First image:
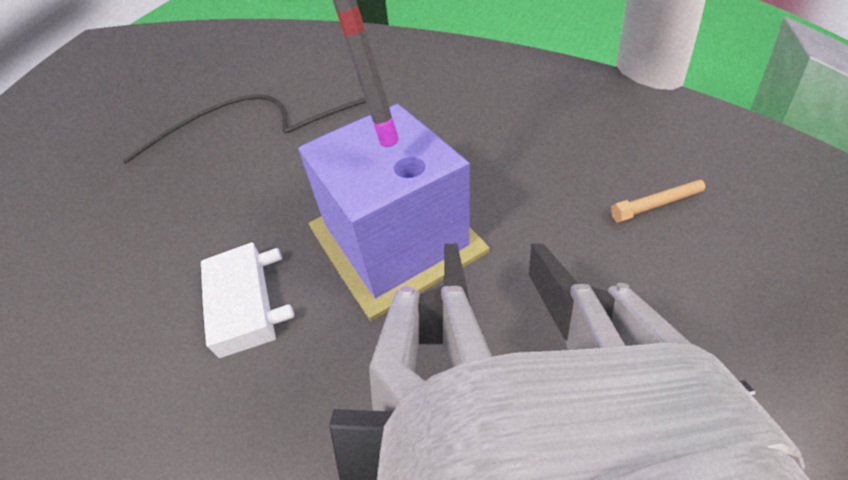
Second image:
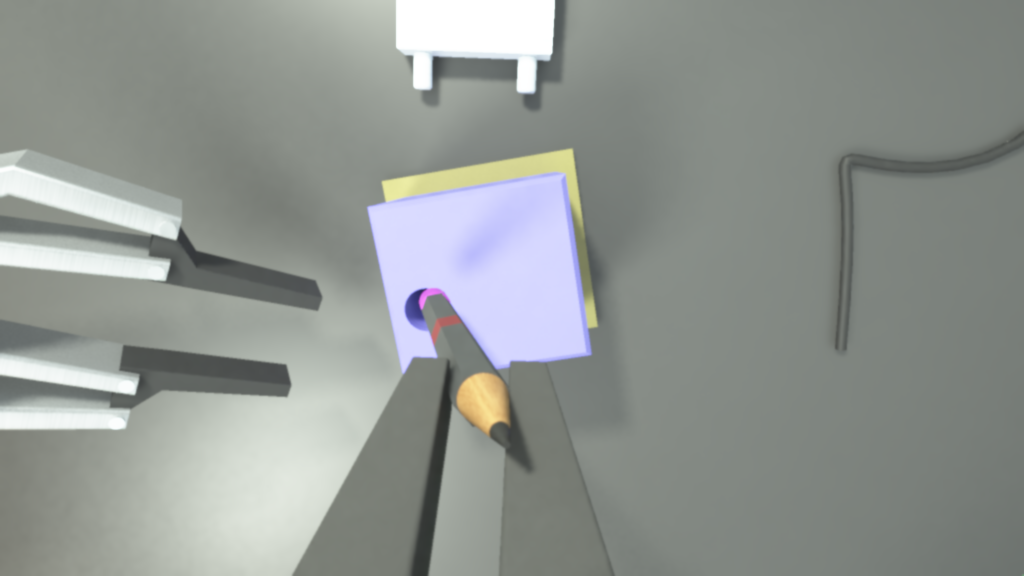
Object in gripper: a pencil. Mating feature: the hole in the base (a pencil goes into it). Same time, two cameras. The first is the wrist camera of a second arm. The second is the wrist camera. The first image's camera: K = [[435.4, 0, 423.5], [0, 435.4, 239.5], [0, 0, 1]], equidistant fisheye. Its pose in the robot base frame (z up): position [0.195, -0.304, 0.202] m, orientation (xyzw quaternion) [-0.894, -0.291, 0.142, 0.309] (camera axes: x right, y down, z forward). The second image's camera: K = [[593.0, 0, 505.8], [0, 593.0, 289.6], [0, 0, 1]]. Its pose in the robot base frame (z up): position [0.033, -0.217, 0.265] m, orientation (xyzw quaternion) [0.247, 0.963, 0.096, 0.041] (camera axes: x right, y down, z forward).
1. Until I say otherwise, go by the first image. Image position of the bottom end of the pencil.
(390, 143)
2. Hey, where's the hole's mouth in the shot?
(409, 167)
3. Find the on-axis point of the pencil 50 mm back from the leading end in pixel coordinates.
(357, 40)
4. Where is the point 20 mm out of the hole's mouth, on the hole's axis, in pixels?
(405, 133)
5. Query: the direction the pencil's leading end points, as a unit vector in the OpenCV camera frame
[0.24, 0.74, 0.63]
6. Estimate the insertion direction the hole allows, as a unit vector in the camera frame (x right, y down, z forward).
[0.07, 0.64, 0.77]
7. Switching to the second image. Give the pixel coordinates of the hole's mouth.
(426, 309)
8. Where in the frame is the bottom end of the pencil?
(433, 301)
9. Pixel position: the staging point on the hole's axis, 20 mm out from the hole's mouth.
(416, 325)
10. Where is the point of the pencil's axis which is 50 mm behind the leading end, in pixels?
(448, 330)
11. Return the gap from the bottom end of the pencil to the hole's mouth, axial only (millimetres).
14 mm
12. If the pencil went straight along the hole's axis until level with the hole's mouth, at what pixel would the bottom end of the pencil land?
(439, 292)
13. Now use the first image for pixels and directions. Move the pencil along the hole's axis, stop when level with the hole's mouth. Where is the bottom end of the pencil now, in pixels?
(393, 165)
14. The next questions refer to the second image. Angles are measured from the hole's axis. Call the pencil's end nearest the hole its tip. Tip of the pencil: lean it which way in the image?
Right
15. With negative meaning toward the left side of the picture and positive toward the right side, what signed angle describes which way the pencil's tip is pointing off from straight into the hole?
-13°
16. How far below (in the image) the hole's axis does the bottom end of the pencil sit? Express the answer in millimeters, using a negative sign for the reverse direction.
-6
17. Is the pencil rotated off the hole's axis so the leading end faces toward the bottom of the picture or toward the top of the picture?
Down
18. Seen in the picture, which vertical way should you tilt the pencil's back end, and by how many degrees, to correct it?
Down, 5°
